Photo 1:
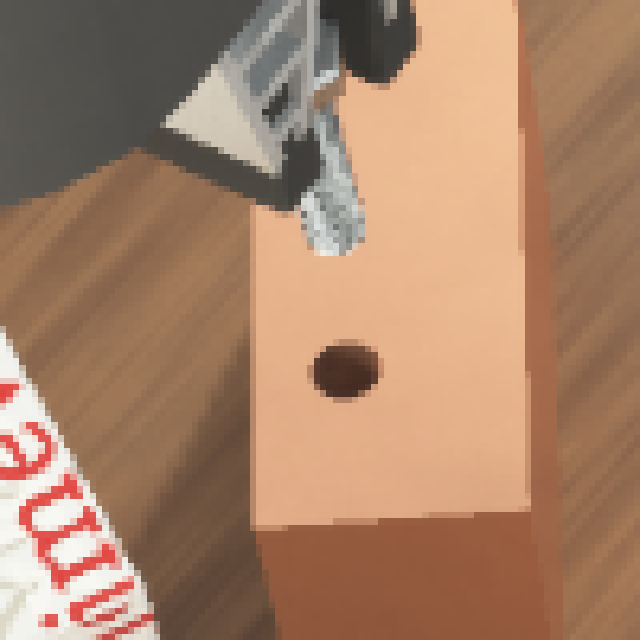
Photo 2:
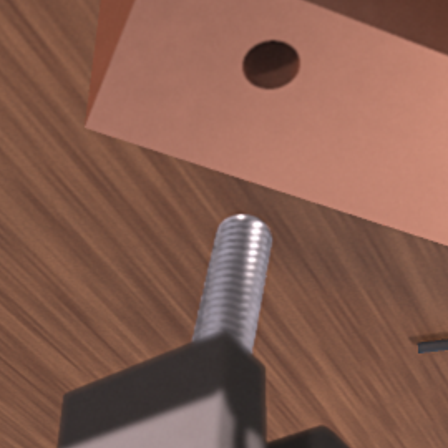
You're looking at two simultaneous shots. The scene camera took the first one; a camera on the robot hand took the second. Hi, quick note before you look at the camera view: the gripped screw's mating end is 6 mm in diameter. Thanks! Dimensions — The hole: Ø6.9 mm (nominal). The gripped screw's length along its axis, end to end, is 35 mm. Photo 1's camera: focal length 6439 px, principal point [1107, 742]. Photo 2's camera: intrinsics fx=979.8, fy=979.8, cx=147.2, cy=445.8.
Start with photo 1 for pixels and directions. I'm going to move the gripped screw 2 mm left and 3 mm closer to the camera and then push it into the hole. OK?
No. That move goes the wrong way. Swing the gripped screw's back end 8.7 degrees farther from the camera, pivoting on its leading end. Shift the gripped screw 2 mm left and 3 mm farther from the camera. Then guide it straight in.
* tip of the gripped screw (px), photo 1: [335, 230]
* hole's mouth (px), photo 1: [346, 370]
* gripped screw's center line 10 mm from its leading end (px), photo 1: [321, 180]
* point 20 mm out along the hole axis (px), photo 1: [321, 249]
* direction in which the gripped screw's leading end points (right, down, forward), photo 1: [0.02, 0.39, 0.92]
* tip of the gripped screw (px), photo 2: [244, 234]
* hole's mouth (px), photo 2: [271, 65]
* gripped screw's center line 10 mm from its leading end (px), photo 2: [230, 302]
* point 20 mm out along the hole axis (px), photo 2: [273, 186]
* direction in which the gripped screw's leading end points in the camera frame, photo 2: [0.19, -0.80, 0.56]
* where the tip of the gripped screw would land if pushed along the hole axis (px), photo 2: [245, 72]
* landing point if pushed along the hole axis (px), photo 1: [367, 389]
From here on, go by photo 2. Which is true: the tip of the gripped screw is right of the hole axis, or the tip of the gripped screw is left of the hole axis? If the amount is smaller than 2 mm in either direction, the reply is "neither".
left
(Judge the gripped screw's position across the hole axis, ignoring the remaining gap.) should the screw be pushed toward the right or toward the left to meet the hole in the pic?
toward the right
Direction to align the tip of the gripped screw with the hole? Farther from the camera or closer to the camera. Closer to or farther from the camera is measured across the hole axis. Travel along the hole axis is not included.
closer
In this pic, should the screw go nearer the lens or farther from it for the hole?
Nearer
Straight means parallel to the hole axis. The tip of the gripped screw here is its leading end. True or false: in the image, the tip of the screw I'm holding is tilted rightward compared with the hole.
True
